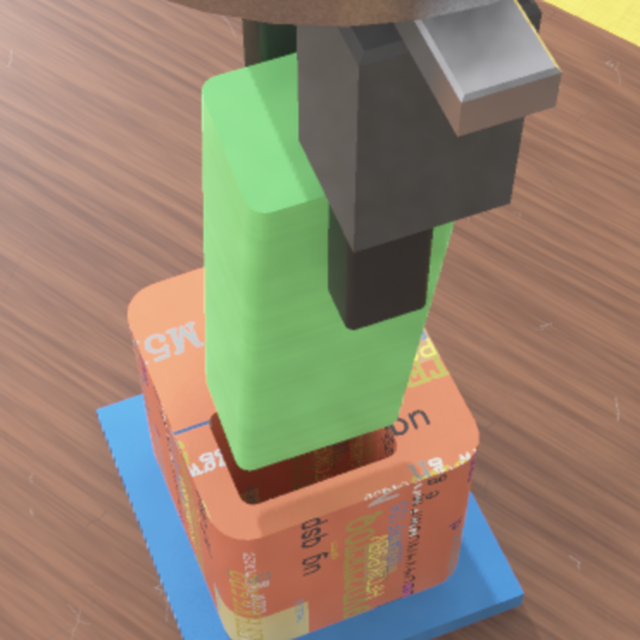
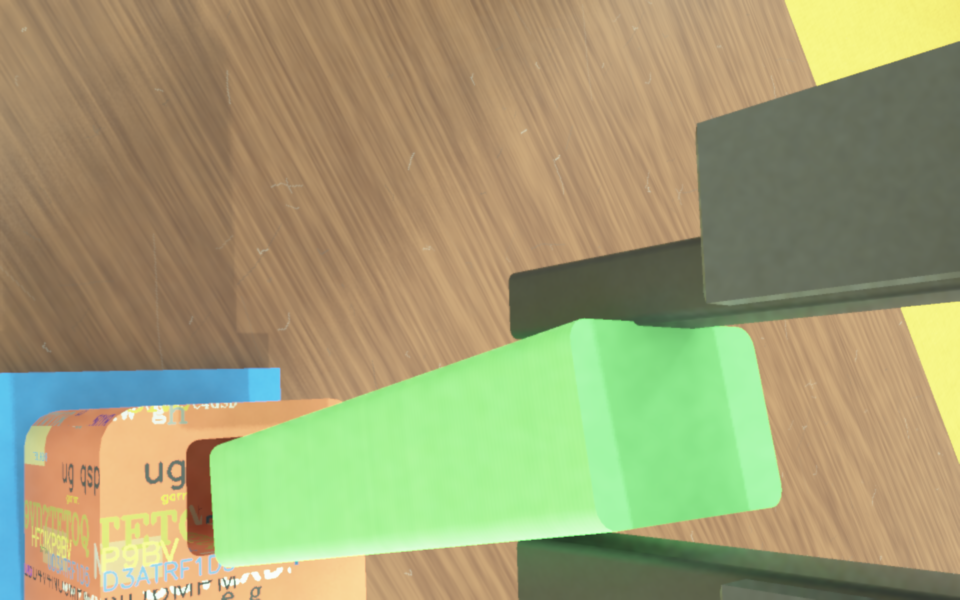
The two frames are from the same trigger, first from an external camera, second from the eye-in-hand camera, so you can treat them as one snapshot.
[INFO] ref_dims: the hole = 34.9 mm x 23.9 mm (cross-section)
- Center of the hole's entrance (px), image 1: x=302, y=434
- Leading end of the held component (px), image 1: x=301, y=395
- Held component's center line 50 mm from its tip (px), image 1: x=316, y=282
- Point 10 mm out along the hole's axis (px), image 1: x=301, y=409
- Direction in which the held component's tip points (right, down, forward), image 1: [-0.01, 0.39, 0.92]
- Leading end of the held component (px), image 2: x=293, y=498
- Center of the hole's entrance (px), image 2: x=264, y=490
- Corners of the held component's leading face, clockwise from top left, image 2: x=209, y=444, x=360, y=437, x=370, y=547, x=216, y=568
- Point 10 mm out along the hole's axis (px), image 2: x=286, y=492
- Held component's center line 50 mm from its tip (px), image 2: x=434, y=469
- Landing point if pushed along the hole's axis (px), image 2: x=262, y=494
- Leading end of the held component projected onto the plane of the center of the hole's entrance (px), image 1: x=302, y=430
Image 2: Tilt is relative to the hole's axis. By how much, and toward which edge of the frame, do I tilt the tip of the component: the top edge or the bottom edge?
9° toward the top edge
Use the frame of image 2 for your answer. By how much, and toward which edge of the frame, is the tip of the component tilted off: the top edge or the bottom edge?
9° toward the bottom edge
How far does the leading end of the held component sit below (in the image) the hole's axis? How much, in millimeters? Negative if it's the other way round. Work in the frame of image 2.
1
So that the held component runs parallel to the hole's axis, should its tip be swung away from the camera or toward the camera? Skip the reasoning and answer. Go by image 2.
Toward
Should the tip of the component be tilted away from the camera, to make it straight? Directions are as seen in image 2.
No
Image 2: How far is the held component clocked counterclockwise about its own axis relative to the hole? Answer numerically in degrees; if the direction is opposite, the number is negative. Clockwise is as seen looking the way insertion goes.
-1
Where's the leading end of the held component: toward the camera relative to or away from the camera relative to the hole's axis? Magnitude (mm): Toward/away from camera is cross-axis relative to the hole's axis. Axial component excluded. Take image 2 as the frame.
0 mm
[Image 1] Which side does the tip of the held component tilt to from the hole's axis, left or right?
Left
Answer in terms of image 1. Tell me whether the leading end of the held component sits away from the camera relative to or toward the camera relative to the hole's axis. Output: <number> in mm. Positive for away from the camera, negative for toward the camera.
1
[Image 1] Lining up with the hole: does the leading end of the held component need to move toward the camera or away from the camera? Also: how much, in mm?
Toward, 1 mm
